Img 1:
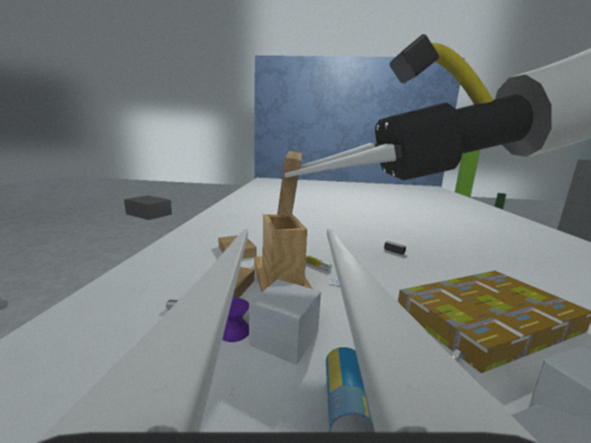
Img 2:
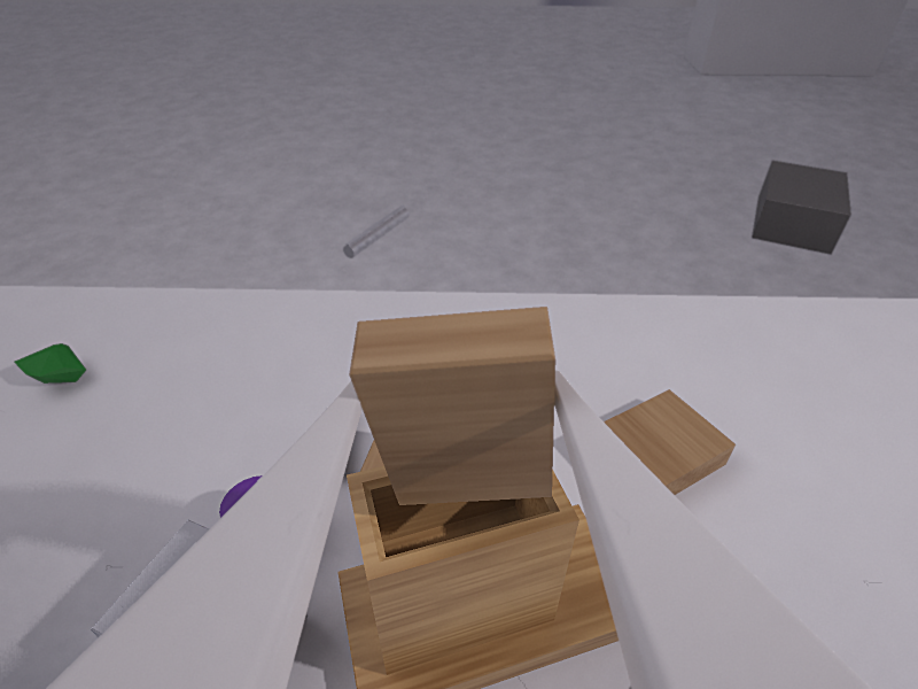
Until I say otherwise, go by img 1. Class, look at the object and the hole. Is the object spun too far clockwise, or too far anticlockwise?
clockwise

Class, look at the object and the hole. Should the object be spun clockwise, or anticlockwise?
anticlockwise

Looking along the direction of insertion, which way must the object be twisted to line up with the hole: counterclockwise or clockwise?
counterclockwise

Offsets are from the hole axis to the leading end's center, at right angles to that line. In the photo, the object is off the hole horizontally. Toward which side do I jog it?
The left side

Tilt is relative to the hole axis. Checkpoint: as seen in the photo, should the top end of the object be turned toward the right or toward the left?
left

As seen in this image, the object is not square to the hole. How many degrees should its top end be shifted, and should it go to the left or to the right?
6 degrees, to the left

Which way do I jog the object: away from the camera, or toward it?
toward

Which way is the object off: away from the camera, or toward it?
away

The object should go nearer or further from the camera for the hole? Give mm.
Nearer, 4.2 mm.

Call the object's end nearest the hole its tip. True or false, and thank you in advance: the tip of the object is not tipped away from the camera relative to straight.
False

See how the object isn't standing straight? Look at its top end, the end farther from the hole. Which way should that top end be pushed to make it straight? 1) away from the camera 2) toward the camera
1

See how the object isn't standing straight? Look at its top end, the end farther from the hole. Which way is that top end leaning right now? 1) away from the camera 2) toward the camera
2
